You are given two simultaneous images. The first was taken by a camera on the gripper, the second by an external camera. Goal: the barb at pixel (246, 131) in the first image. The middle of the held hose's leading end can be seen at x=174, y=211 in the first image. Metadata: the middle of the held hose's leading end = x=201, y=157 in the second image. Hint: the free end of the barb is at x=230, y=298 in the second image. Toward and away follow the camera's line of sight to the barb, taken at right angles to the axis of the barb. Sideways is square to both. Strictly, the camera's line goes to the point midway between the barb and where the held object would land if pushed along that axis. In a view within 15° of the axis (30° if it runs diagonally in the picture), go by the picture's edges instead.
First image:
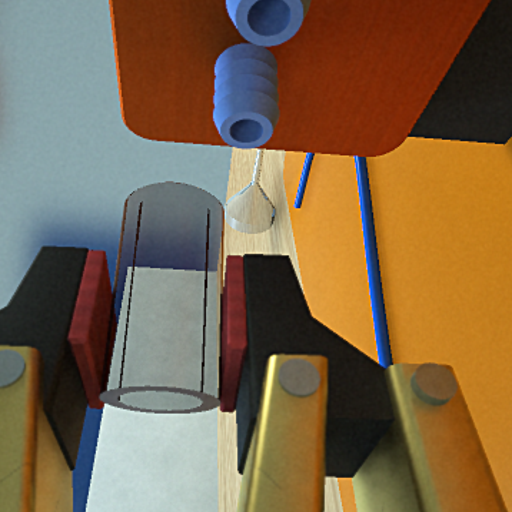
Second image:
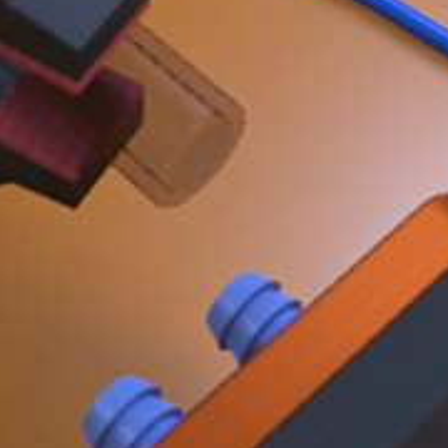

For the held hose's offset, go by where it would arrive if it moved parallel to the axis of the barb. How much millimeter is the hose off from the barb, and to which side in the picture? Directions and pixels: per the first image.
11.6 mm to the left

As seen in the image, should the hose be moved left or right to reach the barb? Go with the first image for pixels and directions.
Right

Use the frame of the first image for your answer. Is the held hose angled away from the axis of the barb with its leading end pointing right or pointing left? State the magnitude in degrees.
0 deg

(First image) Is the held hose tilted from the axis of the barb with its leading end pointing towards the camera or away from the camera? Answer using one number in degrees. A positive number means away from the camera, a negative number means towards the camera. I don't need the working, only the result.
0

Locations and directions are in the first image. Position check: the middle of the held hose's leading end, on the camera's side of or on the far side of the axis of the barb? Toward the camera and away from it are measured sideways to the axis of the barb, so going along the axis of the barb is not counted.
Far side

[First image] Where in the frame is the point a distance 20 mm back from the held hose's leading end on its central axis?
x=166, y=321

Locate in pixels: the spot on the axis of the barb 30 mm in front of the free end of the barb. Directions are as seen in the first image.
x=246, y=290

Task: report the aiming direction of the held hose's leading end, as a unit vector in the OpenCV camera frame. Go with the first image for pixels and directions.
[0.03, -0.89, 0.45]

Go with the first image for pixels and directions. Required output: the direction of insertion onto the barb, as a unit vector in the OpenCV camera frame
[0.03, -0.89, 0.45]

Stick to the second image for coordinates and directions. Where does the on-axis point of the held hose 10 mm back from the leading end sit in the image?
x=147, y=111

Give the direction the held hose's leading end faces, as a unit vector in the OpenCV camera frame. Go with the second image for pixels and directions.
[0.67, 0.55, -0.49]

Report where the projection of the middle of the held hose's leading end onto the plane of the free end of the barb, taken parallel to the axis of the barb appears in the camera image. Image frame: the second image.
x=273, y=220

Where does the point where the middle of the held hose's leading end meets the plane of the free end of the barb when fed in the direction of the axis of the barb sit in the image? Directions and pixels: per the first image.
x=179, y=152

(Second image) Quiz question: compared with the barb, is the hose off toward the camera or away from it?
Toward it

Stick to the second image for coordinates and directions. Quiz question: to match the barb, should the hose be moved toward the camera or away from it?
Away from it
